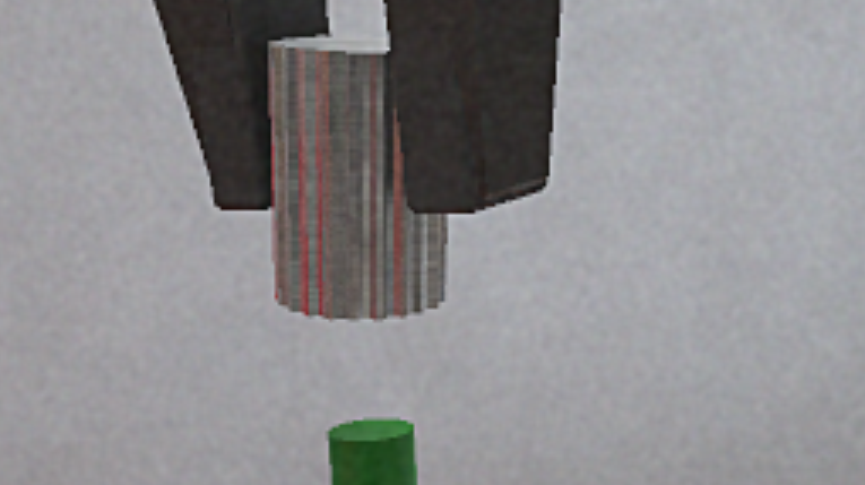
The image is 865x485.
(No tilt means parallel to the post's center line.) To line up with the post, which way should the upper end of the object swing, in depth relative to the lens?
Away from the lens
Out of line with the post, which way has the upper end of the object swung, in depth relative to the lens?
Toward the lens
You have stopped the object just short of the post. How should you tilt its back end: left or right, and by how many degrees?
Left, 3°
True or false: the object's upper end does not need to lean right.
true
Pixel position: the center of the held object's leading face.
(361, 296)
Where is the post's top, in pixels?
(370, 429)
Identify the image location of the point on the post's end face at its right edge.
(413, 426)
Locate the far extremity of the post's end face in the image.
(370, 419)
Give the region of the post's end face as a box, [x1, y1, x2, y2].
[327, 418, 414, 441]
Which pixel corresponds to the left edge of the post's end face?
(327, 432)
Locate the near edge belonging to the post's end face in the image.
(371, 440)
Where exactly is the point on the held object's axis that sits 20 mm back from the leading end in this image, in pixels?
(360, 54)
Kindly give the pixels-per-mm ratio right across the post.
11.8
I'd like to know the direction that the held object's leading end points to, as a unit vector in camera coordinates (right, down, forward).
[-0.02, 0.96, 0.27]
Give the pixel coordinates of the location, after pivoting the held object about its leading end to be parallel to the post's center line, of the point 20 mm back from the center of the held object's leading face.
(344, 53)
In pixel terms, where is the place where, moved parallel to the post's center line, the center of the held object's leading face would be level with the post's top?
(370, 429)
